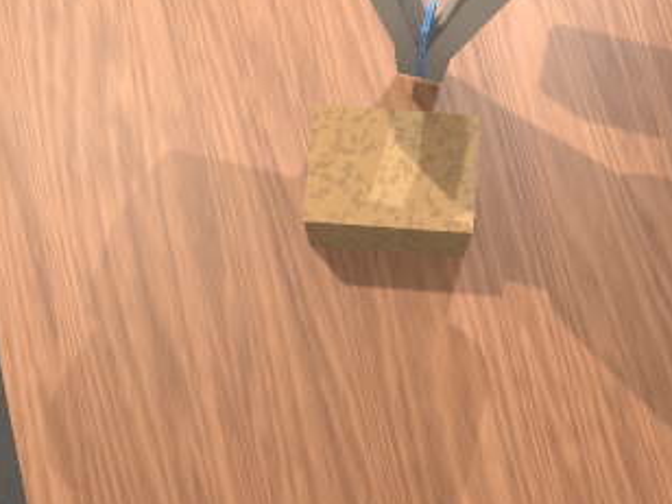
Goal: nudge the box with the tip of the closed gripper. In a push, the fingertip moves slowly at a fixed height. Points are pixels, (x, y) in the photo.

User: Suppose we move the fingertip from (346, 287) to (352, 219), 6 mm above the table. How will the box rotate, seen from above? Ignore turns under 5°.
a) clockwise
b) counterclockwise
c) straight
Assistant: a
